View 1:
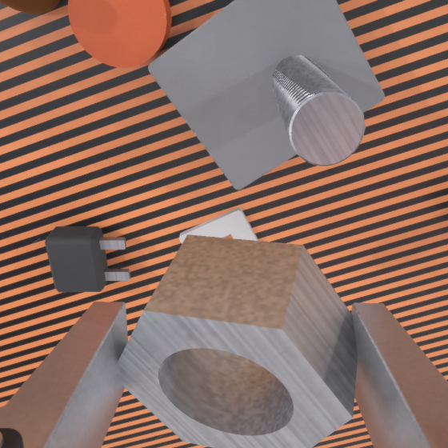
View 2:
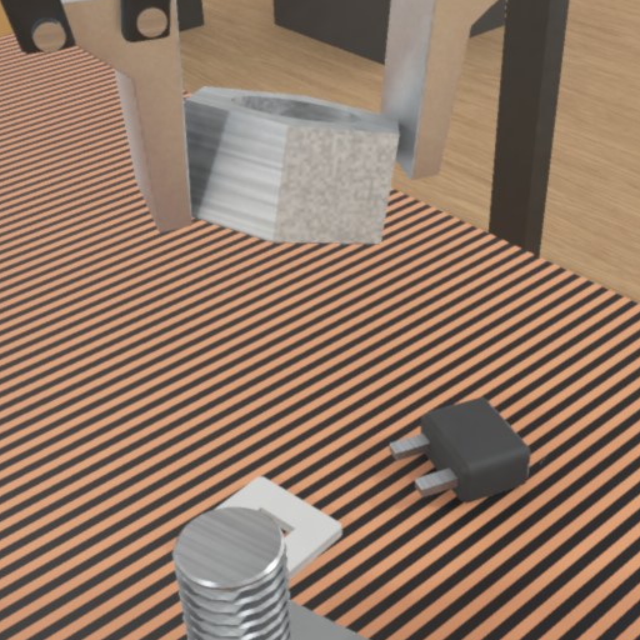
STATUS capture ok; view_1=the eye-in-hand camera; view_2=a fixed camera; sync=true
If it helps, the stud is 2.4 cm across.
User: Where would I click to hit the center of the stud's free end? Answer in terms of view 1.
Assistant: (327,130)
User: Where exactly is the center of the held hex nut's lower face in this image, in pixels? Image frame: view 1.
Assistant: (251,311)
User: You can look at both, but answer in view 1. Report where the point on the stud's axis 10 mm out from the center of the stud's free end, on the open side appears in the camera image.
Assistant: (332,140)
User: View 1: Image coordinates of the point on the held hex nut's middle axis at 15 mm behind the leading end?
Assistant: (232,370)
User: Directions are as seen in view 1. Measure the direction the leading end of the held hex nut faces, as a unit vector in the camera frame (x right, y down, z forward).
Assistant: [0.24, -0.59, 0.77]
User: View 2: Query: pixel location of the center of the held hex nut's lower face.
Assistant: (283,215)
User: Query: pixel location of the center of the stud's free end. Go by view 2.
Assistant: (229,543)
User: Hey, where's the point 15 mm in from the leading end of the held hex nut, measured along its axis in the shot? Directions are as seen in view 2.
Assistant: (293,138)
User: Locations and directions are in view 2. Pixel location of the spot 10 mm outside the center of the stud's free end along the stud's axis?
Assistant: (224,509)
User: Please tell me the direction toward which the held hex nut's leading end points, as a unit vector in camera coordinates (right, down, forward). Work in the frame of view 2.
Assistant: [-0.15, 0.91, 0.38]
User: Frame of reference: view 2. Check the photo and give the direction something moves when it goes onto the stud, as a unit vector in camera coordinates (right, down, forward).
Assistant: [0.01, 0.79, 0.62]
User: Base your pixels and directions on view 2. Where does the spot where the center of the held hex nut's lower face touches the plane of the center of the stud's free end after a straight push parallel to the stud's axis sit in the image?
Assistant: (297,448)
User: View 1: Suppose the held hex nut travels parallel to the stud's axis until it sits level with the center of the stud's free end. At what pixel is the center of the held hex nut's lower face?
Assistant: (248,198)
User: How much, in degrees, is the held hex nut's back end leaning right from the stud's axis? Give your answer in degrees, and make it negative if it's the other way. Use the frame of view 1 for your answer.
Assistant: -17.2
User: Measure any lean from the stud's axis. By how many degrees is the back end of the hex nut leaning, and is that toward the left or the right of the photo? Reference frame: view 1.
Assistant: 17.2°, toward the left.
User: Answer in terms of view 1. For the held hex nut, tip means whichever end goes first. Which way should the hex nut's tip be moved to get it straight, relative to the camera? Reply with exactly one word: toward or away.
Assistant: away
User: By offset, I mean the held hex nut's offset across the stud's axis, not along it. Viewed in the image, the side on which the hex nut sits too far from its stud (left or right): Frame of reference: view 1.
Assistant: Left
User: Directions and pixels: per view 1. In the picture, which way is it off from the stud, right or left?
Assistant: left
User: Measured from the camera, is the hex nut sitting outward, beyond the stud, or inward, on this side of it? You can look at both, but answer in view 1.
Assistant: Outward
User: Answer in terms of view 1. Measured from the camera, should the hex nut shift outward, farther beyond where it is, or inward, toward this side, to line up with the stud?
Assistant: Inward
